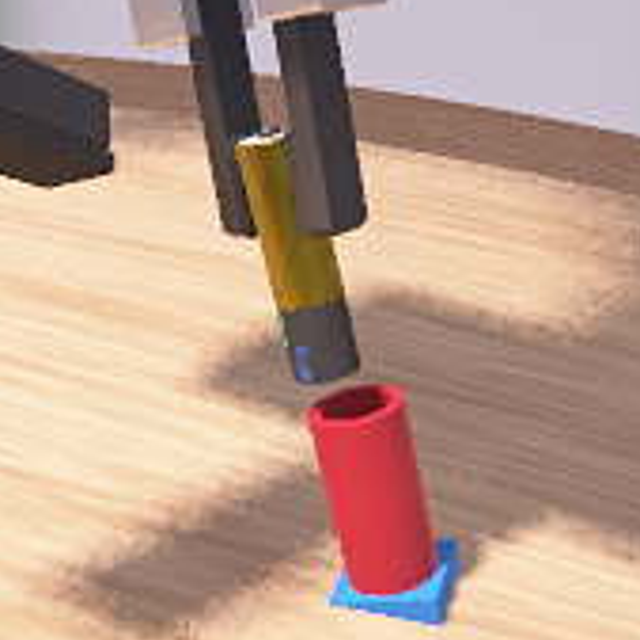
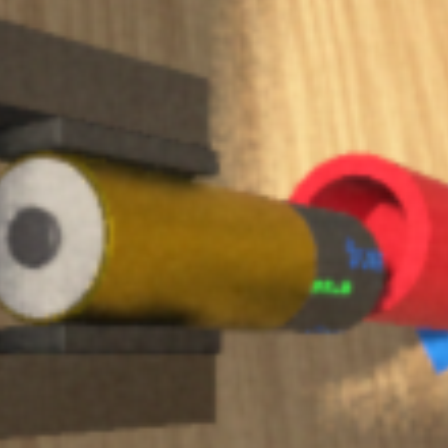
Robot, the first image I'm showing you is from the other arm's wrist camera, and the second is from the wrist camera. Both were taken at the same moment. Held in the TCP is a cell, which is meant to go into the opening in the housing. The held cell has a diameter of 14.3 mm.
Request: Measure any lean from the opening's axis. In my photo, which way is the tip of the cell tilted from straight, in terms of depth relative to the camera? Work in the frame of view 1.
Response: Toward the camera
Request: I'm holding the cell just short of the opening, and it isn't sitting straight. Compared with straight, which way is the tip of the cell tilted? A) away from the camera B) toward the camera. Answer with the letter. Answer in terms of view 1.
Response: B
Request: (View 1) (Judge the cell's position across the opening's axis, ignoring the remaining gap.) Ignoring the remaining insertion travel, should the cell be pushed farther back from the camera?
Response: No.
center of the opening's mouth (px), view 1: (355, 404)
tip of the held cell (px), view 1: (327, 372)
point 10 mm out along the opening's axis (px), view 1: (344, 360)
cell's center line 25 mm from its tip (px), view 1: (299, 256)
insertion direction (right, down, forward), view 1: [0.24, 0.86, 0.45]
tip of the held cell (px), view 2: (330, 272)
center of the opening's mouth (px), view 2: (352, 235)
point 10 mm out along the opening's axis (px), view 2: (314, 226)
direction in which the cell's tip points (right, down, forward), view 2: [0.44, -0.01, 0.90]
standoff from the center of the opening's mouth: 7.0 mm
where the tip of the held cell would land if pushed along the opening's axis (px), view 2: (356, 277)
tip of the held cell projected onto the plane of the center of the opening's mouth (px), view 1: (335, 403)
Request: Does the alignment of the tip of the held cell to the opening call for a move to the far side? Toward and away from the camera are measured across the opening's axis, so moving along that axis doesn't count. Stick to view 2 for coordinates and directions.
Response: yes
